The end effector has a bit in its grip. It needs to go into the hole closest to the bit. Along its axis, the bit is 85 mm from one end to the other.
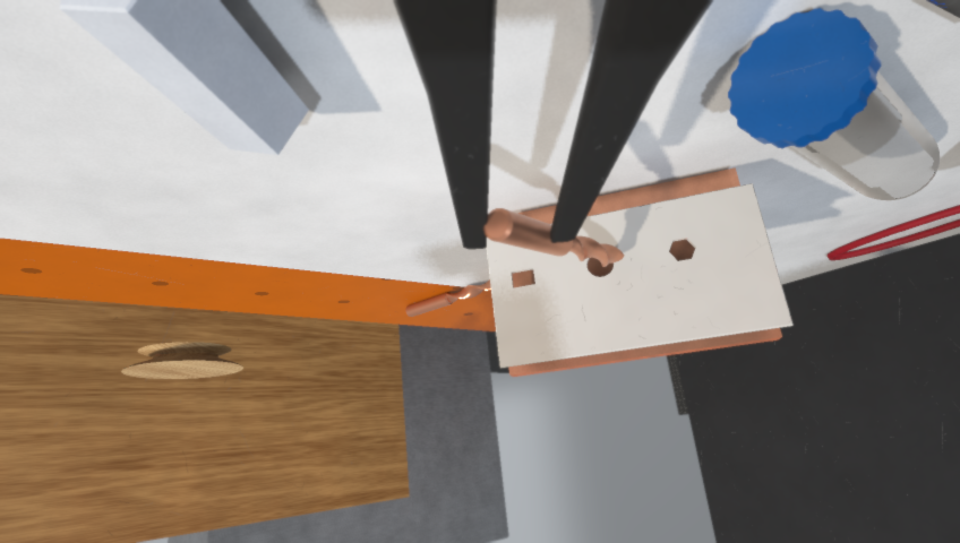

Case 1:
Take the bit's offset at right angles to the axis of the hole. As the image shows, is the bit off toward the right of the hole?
Yes
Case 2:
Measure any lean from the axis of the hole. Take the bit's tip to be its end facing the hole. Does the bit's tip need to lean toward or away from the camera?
It needs to lean toward the camera.
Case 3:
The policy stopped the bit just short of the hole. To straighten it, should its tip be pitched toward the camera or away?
Its tip should be pitched toward the camera.
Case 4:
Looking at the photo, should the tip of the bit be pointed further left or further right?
It should be pointed further left.
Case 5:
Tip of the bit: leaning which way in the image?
Right
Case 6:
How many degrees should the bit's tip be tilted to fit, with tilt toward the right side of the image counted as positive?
-19°
